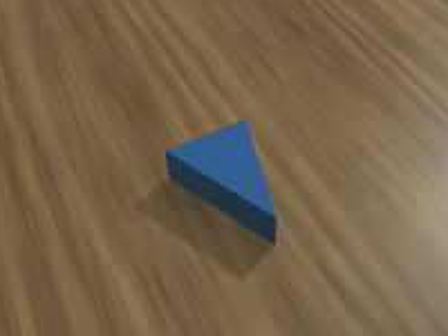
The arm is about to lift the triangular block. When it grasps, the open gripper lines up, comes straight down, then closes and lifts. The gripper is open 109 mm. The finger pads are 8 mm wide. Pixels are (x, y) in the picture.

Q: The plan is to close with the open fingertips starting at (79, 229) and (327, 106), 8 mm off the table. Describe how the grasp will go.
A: It's held firmly, and lifts cleanly.
